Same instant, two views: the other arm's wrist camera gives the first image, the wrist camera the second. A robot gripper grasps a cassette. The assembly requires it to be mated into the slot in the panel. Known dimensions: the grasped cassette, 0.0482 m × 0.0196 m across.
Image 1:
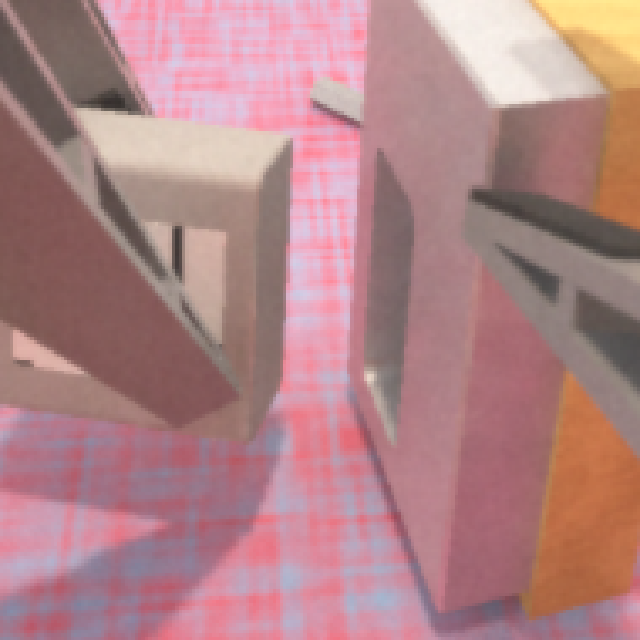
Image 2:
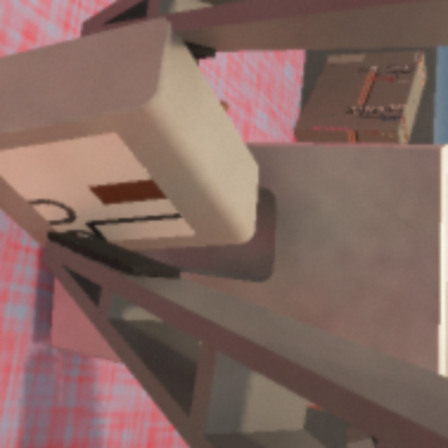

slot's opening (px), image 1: (386, 299)
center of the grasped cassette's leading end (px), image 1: (272, 288)
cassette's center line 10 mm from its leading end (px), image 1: (213, 280)
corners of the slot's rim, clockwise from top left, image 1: (377, 140), (416, 213), (395, 455), (362, 370)
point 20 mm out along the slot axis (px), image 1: (267, 319)
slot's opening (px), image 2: (172, 226)
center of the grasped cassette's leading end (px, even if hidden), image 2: (147, 210)
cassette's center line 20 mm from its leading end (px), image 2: (104, 159)
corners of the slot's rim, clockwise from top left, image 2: (88, 177), (277, 187), (273, 284), (83, 258)
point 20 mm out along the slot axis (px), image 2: (130, 225)
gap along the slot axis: 18.5 mm
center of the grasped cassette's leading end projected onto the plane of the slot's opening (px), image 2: (185, 212)
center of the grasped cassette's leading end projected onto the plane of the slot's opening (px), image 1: (381, 271)
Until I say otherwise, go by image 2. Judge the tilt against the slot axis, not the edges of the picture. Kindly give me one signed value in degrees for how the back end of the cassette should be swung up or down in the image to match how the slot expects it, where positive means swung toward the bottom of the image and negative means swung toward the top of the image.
+28.5°
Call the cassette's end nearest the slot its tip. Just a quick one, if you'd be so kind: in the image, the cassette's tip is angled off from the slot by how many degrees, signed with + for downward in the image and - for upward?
+28.5°
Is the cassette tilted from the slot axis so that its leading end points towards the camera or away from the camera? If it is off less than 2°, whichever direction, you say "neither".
neither
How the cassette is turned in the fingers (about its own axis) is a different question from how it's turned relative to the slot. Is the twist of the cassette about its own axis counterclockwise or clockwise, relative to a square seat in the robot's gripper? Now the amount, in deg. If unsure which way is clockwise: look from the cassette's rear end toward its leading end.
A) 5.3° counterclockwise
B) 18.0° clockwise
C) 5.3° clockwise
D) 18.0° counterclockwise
D
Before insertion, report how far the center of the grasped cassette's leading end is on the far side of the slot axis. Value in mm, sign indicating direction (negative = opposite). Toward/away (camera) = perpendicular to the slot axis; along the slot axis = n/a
-3.3
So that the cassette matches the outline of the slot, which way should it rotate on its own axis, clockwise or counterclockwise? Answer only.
clockwise
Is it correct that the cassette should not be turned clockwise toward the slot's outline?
No
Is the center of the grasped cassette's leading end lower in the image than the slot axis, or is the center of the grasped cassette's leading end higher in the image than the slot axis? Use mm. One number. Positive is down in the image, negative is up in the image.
-3.3
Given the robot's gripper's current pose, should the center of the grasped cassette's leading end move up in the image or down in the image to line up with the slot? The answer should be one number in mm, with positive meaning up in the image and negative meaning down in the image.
-3.3
